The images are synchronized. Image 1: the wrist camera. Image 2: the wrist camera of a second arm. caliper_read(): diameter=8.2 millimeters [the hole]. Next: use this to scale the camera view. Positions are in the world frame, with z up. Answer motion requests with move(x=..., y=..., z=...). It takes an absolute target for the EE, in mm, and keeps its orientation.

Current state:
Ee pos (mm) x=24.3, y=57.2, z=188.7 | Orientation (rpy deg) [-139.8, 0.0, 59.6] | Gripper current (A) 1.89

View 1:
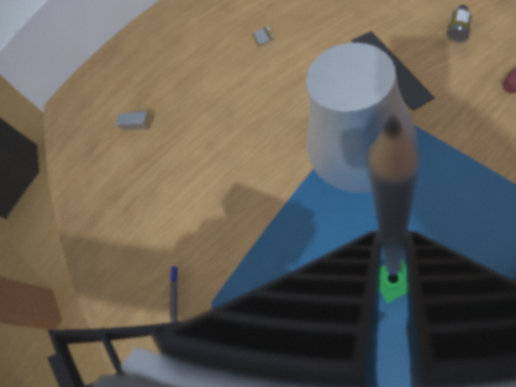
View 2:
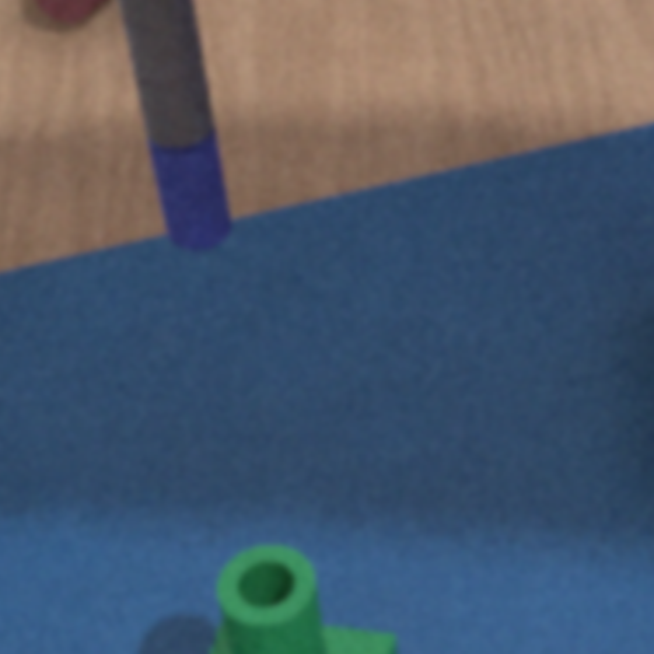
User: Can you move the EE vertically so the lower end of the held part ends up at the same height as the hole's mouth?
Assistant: move(x=24.3, y=57.2, z=124.6)
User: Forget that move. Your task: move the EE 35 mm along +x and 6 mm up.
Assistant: move(x=59.3, y=57.2, z=194.7)
